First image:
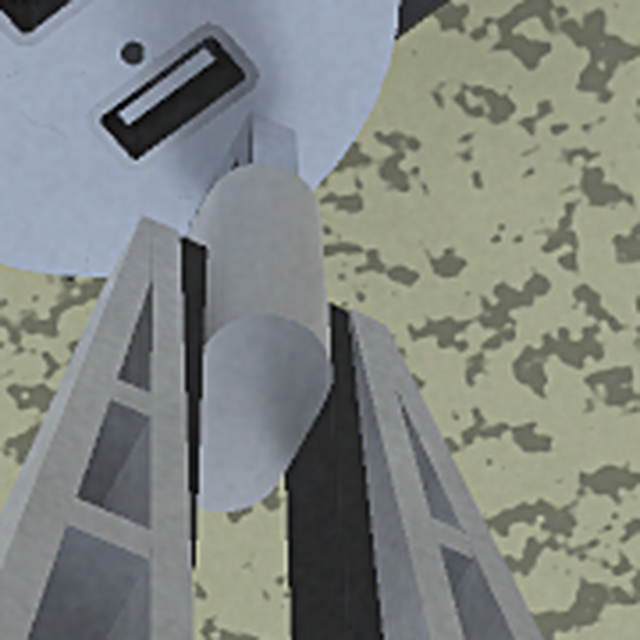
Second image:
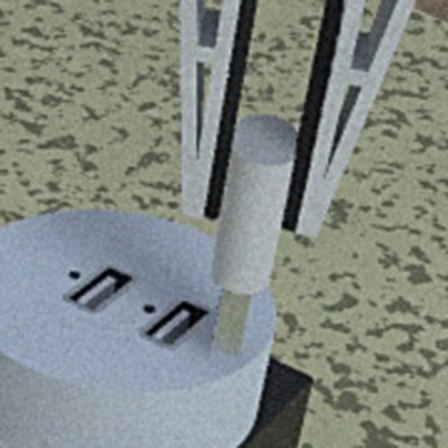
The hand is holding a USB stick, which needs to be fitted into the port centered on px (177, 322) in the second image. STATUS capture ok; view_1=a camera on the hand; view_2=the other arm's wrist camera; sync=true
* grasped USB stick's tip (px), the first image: x=242, y=178
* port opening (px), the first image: x=172, y=98
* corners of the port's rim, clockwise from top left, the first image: x=97, y=119, x=211, y=33, x=248, y=76, x=134, y=161
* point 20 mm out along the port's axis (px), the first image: x=162, y=209
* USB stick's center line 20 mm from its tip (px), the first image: x=242, y=301
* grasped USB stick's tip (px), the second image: x=228, y=331
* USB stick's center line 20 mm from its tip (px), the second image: x=248, y=223
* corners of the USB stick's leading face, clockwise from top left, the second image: x=217, y=308, x=244, y=313, x=239, y=355, x=210, y=350
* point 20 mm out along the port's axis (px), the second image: x=195, y=216
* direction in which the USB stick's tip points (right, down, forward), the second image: [-0.08, 0.78, 0.62]
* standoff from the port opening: 2.0 mm
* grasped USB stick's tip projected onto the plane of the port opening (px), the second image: x=226, y=342
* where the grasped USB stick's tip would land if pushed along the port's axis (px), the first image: x=242, y=167
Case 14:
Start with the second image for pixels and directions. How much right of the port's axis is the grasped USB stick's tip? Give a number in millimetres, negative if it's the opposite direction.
8.2
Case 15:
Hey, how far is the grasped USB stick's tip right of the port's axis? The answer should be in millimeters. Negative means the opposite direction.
8.2
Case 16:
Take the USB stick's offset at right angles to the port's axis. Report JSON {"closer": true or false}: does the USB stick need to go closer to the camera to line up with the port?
{"closer": false}
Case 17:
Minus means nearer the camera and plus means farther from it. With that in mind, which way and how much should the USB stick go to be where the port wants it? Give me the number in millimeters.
+3.0 mm
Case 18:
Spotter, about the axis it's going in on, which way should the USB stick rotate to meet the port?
Clockwise
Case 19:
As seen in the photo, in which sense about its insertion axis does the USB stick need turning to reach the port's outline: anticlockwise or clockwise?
clockwise
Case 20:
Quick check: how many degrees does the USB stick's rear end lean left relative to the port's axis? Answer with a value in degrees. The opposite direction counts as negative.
0
